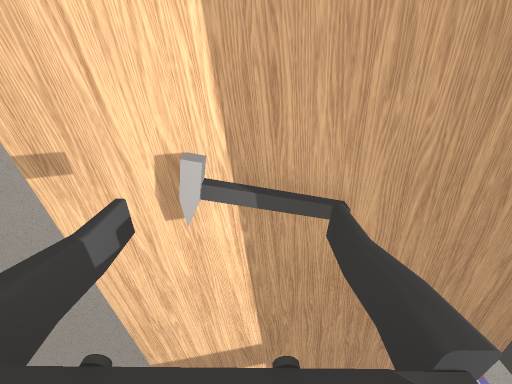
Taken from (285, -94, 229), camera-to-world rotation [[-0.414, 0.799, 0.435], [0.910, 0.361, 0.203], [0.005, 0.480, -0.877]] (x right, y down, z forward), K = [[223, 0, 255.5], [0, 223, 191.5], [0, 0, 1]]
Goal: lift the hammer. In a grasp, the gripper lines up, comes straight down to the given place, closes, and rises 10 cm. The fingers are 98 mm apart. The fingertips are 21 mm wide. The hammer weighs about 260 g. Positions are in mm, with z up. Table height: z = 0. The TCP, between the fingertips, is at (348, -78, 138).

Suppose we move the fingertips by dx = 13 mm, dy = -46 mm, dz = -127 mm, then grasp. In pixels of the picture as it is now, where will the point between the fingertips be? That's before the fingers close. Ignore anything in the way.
(194, 136)

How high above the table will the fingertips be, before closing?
11 mm

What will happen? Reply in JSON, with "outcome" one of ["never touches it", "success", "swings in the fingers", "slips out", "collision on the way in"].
{"outcome": "never touches it"}

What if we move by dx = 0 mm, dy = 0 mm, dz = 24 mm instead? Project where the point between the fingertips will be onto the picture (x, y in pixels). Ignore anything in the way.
(225, 254)

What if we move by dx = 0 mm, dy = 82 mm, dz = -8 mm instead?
(359, 256)

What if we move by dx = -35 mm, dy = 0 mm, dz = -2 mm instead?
(260, 156)

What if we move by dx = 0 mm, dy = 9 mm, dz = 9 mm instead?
(246, 236)

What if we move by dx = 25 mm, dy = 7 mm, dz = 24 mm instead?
(220, 296)

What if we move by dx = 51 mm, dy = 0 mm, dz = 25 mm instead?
(188, 324)

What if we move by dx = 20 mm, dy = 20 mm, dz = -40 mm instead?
(252, 215)

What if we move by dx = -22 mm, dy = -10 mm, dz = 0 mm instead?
(226, 174)
